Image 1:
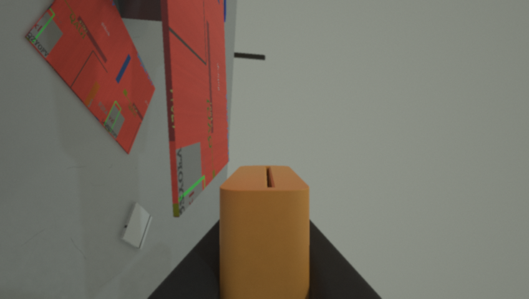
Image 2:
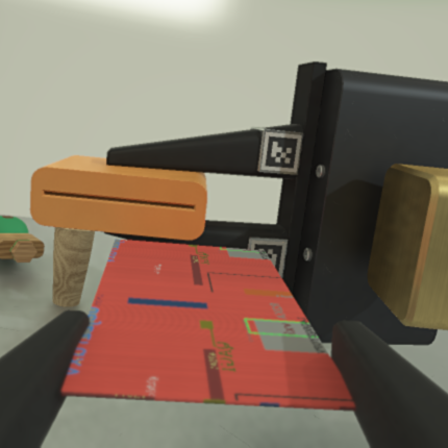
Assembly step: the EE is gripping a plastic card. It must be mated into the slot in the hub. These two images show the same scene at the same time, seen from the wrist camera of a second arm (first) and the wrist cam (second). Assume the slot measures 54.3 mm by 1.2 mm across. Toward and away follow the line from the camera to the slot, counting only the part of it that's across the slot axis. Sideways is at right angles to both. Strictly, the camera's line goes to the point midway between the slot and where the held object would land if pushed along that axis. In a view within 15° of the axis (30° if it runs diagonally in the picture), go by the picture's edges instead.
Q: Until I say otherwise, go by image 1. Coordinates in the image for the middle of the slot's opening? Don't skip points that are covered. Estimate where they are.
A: (268, 173)
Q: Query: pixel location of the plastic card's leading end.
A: (212, 178)
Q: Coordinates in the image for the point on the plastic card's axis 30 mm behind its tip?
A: (207, 48)
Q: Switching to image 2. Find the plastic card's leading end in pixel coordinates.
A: (190, 245)
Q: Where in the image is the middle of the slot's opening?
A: (118, 200)
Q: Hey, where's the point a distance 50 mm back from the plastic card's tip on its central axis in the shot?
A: (200, 309)
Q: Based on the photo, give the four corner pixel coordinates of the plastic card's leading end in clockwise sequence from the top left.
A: (119, 239), (260, 250), (260, 252), (119, 241)
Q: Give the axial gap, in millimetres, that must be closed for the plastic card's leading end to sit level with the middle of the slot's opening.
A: 2.1 mm
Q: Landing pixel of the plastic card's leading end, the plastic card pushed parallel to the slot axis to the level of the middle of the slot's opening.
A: (190, 244)
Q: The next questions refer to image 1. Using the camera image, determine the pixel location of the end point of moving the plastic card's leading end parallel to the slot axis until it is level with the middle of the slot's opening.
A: (212, 187)
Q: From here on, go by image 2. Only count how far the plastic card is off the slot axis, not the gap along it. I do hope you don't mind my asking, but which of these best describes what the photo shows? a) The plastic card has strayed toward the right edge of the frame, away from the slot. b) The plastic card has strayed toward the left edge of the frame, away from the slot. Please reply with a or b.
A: a
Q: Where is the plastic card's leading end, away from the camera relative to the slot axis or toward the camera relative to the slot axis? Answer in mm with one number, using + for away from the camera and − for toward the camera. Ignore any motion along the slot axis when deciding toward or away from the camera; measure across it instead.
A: 5.6
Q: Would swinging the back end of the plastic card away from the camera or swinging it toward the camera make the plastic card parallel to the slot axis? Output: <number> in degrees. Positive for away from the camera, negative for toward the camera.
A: 0
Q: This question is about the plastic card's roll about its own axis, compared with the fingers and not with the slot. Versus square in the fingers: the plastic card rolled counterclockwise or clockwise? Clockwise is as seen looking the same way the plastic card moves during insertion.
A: Clockwise
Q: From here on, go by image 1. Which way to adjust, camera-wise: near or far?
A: Far.
